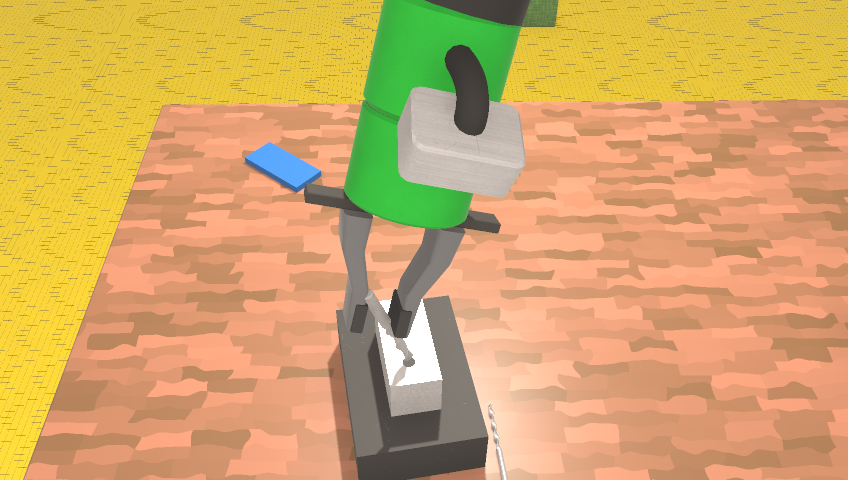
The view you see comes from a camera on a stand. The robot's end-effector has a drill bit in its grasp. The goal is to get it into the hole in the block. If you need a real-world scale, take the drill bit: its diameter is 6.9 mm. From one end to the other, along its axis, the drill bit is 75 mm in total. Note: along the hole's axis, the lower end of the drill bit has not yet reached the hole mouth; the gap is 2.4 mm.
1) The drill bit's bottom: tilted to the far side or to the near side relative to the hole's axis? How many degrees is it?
Far side, 9°
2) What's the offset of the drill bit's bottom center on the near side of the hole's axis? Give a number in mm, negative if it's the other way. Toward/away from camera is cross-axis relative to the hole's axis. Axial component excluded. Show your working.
Bottom at (408, 357), hole at (408, 361)
Gap along the axis ≈ 2.4 mm
Pushed straight in, it lands at (408, 359)
Its miss has a component of 1.9 px to the far side
Scale that way ≈ 1.3 px/mm
Offset = 1.9 / 1.3 = 1.5 mm
=> -1.5
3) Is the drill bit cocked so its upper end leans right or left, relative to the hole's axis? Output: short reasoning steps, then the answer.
Bottom at (408, 357)
50 mm back along its center line: (381, 316)
If it were straight, that would be at (408, 302)
The difference has a component of 26.7 px left
At about 1.77 px/mm, that's 26.7 / 1.77 = 15.1 mm
Its upper end leans asin(15.1 / 50) = 18° that way, so its bottom points right
=> Left
